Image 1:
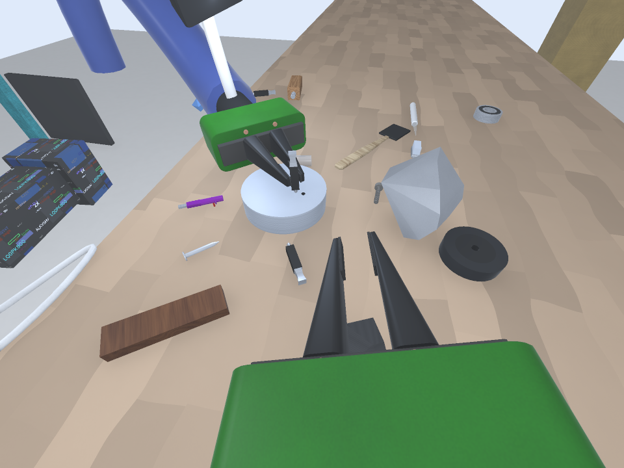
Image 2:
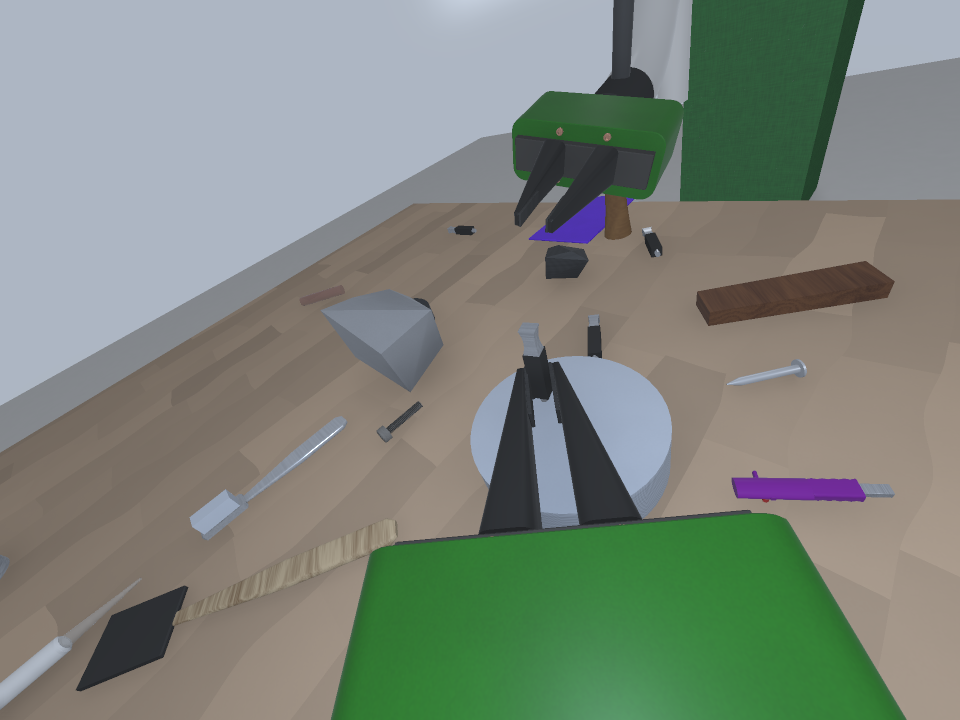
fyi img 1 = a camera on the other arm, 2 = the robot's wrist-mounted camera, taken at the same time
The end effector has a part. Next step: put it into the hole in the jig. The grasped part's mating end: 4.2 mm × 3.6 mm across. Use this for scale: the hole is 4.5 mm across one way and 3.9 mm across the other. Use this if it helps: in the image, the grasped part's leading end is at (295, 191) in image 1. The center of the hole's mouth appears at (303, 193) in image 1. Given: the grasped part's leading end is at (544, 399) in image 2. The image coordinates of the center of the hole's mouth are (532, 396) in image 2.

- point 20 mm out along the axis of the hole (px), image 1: (302, 177)
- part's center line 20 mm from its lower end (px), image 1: (294, 174)
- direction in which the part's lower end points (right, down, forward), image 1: [0.03, 0.67, 0.74]
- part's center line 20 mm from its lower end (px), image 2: (537, 369)
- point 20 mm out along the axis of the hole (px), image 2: (523, 367)
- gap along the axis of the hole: 1.6 mm
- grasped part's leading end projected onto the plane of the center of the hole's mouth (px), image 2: (545, 401)
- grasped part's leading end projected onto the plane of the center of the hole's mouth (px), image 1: (295, 192)
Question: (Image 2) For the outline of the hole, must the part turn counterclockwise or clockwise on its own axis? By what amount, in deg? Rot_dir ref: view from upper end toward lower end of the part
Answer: Can't tell exactly from this view: somewhere between 21.0° clockwise and 17.0° counterclockwise. I'd look again from closer, or from another side.
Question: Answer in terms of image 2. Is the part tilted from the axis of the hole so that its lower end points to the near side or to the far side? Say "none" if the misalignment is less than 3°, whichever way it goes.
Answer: none
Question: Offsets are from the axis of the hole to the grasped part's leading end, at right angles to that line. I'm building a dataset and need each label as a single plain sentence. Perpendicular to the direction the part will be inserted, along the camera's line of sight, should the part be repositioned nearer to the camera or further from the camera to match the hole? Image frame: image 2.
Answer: It should be repositioned further from the camera.
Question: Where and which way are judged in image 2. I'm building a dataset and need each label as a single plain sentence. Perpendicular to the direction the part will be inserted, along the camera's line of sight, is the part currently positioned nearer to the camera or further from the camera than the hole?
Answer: It is positioned nearer to the camera.
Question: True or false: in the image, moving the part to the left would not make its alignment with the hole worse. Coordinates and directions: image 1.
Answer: False
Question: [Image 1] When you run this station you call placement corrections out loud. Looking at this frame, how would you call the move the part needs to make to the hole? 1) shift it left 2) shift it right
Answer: 2
